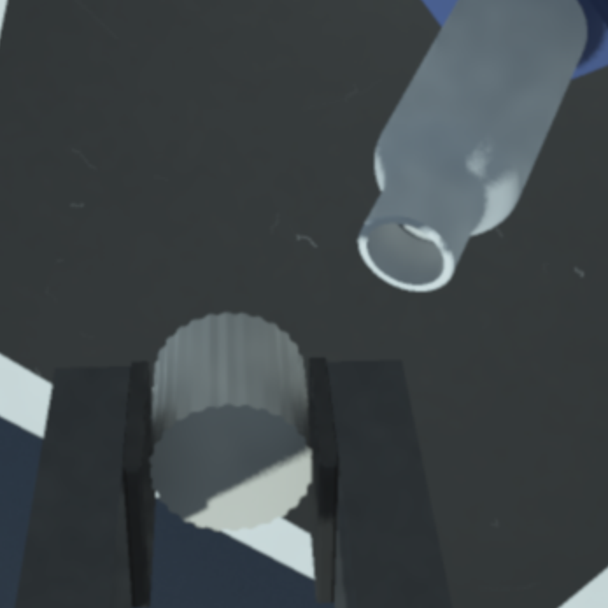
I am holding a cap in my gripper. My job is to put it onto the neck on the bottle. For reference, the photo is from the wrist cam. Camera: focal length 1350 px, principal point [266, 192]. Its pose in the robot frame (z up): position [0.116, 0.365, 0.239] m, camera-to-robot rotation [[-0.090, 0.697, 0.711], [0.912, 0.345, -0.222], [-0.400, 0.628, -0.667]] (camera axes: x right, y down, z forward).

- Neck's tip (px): [404, 255]
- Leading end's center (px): [229, 374]
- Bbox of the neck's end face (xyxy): [358, 216, 453, 292]
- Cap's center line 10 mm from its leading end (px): [230, 419]
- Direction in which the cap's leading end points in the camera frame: [-0.04, -0.49, 0.87]
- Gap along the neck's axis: 39 mm
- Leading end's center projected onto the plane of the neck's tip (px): [332, 198]
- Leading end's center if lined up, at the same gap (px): [313, 437]
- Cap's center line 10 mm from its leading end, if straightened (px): [198, 427]
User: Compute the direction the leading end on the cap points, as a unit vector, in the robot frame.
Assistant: [0.28, -0.39, -0.88]
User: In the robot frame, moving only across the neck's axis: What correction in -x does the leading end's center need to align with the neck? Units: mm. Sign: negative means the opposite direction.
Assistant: -6
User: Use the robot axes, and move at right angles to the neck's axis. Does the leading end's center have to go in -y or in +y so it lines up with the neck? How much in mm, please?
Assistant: 14 mm +y
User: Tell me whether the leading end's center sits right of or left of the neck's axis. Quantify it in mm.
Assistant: 15 mm left
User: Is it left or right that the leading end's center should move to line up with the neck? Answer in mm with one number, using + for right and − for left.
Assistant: +15
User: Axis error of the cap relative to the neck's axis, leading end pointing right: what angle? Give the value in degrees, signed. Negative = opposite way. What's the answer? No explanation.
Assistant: -19
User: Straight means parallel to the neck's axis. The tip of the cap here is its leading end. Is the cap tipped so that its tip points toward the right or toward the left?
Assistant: Its tip points toward the left.
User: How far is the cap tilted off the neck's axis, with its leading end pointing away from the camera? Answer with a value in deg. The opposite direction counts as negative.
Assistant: +22
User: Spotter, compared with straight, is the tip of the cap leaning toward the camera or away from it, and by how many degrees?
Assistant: Away from the camera, 22°
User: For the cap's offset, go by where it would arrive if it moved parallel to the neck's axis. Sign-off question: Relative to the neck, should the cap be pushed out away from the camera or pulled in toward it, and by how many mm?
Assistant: Out away from the camera, 4 mm
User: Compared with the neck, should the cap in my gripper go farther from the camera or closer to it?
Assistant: It should go farther from the camera.
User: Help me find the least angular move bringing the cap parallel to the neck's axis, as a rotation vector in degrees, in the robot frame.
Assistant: [24, 17, 0]
